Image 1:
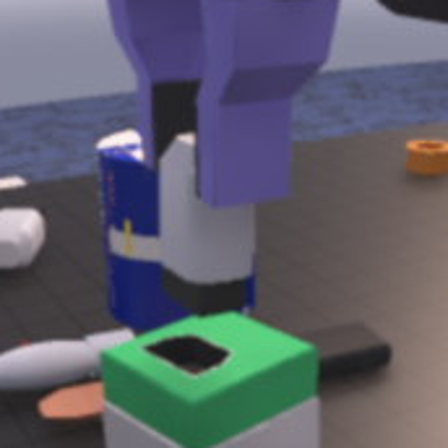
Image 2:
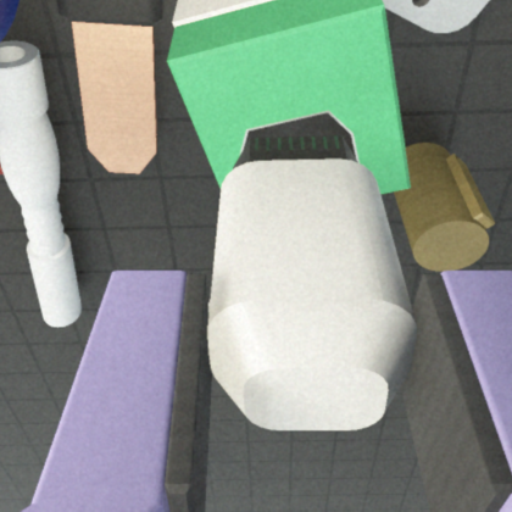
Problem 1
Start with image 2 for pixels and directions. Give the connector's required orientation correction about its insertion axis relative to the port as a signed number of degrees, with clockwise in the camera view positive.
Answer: -13°
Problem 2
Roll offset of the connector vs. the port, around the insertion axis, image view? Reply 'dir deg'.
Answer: cw 13
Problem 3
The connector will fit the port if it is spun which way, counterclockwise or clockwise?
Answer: counterclockwise
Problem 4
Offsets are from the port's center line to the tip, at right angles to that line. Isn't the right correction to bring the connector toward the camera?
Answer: No
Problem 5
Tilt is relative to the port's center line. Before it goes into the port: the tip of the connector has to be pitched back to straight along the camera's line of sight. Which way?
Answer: Toward the lens
